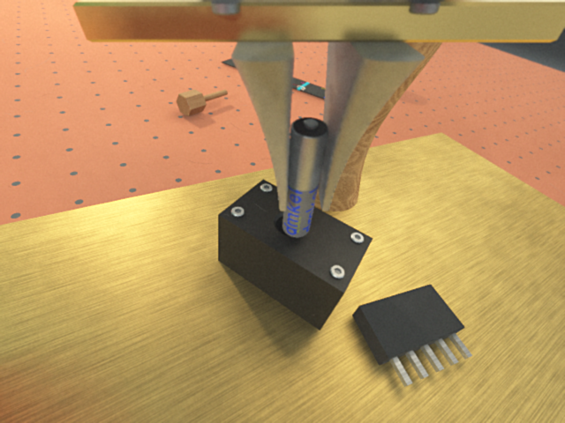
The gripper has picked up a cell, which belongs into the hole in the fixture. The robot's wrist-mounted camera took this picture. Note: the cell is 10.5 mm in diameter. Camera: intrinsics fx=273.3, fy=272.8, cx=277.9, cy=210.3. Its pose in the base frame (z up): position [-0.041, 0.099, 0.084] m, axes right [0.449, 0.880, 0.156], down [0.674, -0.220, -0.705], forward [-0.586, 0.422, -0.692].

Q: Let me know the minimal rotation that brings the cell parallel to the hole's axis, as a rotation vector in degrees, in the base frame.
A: [-8, -1, 0]

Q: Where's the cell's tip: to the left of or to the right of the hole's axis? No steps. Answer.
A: Right

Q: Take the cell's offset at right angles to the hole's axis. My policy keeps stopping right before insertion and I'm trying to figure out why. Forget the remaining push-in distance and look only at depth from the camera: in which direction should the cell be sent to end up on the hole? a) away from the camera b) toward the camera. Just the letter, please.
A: a

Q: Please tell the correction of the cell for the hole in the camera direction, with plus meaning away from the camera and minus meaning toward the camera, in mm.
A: +3.8 mm

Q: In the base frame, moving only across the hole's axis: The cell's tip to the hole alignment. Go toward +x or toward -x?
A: -x

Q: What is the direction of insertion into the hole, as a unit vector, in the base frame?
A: [0.00, 0.00, -1.00]

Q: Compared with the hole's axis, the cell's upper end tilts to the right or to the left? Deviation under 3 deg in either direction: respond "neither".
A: Left

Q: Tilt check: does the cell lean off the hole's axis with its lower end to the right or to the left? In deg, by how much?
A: Right, 5 deg

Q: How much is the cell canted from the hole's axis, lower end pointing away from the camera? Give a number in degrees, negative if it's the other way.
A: 6

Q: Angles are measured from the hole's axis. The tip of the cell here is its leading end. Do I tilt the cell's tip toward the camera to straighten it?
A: Yes.
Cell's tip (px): (296, 226)
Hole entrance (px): (290, 223)
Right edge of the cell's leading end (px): (308, 229)
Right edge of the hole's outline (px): (304, 227)
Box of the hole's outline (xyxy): [276, 213, 304, 234]
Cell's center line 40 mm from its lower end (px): (308, 139)
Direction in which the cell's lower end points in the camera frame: [-0.04, 0.66, 0.75]
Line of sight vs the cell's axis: 38 deg
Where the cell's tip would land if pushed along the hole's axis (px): (294, 232)
